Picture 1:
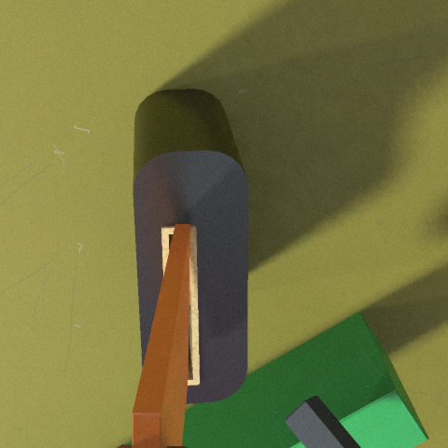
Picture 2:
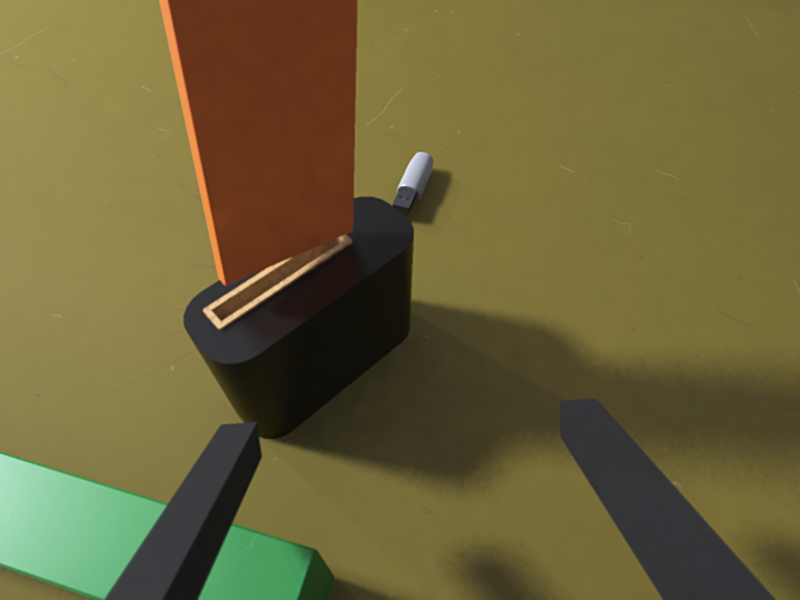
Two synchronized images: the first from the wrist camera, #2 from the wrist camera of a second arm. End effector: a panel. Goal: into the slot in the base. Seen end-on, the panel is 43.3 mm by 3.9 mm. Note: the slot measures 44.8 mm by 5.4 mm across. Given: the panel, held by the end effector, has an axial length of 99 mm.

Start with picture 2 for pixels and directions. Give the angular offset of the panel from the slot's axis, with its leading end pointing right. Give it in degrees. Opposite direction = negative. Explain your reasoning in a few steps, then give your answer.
Leading end at (290, 253)
50 mm back along its center line: (276, 82)
If it were straight, that would be at (252, 103)
The difference has a component of 29.1 px right
At about 4.56 px/mm, that's 29.1 / 4.56 = 6.4 mm
Its tail end leans asin(6.4 / 50) = 7° that way, so its leading end points left
Answer: -7
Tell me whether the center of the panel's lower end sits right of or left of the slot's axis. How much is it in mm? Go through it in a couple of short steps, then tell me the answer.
Leading end at (290, 253), slot at (281, 273)
Gap along the axis ≈ 5.3 mm
Pushed straight in, it lands at (293, 265)
Its miss has a component of 13.9 px right
Scale that way ≈ 3.39 px/mm
Offset = 13.9 / 3.39 = 4.1 mm
Answer: Right, 4.1 mm
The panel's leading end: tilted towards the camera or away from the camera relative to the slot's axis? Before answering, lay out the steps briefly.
Leading end at (290, 253)
50 mm back along its center line: (276, 82)
If it were straight, that would be at (252, 103)
The difference has a component of 21.3 px away from the camera
At about 2.64 px/mm, that's 21.3 / 2.64 = 8.1 mm
Its tail end leans asin(8.1 / 50) = 9° that way, so its leading end points towards the camera
Answer: Towards
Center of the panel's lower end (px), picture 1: (181, 305)
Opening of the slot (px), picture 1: (181, 309)
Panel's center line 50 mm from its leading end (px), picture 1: (168, 395)
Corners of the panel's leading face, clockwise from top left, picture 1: (175, 223), (190, 224), (187, 383), (173, 383)
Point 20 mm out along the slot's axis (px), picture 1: (185, 353)
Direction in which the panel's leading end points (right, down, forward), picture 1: [0.02, -0.20, 0.98]
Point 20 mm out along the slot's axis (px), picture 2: (267, 226)
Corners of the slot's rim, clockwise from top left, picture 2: (210, 310), (333, 230), (344, 239), (221, 321)
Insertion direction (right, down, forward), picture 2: [-0.01, 0.58, 0.82]
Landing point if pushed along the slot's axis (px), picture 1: (180, 295)
